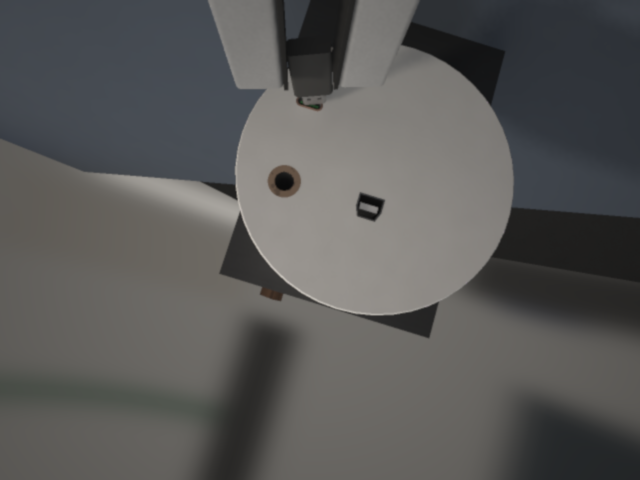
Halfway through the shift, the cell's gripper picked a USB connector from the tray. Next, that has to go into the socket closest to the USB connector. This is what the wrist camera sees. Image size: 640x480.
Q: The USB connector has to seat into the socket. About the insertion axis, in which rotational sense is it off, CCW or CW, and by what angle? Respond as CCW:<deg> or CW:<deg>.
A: CCW:19.3
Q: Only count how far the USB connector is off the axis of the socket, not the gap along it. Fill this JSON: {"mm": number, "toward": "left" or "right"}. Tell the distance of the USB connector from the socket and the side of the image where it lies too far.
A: {"mm": 1.8, "toward": "right"}
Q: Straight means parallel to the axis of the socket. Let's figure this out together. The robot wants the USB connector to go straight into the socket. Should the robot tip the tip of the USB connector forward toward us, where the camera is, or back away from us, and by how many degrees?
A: Back away from us, 2.0 degrees.
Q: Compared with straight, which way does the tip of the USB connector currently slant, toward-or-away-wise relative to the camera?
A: Toward the camera
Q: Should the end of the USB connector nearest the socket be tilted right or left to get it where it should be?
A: left
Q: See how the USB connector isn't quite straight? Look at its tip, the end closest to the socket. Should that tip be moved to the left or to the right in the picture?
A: Left
